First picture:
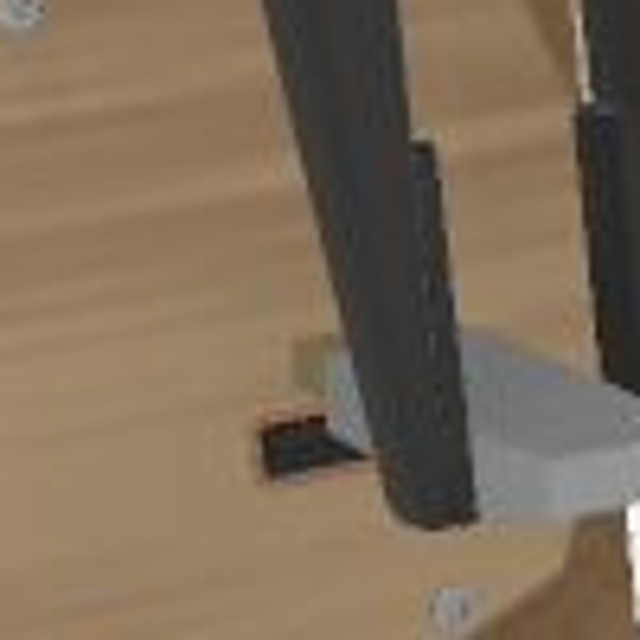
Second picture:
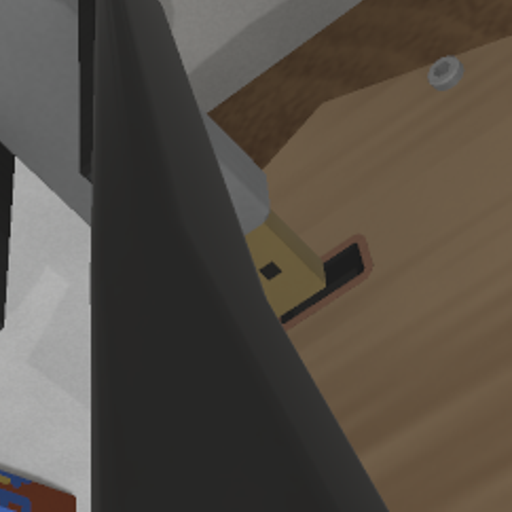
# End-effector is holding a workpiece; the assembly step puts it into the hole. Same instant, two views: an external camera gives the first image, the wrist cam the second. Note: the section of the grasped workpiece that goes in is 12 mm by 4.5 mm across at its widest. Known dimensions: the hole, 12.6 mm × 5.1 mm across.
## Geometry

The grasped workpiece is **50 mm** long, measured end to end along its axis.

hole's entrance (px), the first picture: (322, 441)
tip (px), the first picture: (350, 352)
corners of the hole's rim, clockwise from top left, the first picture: (258, 427), (379, 403), (385, 455), (264, 480)
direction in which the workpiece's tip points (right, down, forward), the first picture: [-0.38, -0.21, 0.90]
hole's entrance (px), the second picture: (319, 283)
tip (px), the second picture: (282, 301)
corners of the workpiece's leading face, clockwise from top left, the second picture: (239, 314), (323, 260), (328, 287), (241, 343)
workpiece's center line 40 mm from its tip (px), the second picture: (39, 62)
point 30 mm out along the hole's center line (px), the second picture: (156, 136)
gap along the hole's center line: 9 mm
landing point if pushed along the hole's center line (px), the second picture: (333, 346)
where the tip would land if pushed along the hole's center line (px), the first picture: (310, 340)

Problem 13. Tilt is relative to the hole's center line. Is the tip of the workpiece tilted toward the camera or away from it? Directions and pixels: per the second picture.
toward

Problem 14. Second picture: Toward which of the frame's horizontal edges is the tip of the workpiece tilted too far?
Toward the bottom edge

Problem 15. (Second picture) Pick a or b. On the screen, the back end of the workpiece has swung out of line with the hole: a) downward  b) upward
b

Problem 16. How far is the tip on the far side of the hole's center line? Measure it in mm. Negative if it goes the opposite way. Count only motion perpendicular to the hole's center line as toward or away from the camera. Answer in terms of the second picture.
-9

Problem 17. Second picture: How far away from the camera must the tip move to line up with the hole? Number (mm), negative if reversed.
9

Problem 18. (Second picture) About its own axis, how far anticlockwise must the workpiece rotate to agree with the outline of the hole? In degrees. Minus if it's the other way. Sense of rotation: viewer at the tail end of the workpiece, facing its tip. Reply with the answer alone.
0

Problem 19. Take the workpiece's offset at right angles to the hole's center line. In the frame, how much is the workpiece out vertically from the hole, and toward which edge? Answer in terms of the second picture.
4 mm, toward the bottom edge

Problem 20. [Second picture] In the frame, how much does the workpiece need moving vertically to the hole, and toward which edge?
4 mm, toward the top edge

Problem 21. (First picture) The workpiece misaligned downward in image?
No

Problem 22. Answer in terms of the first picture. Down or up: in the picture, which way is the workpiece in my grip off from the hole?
up

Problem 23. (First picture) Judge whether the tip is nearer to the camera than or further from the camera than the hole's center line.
nearer

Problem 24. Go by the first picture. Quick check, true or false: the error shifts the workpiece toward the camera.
True

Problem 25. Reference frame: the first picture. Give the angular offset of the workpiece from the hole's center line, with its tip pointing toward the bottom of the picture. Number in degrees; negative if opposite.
-5
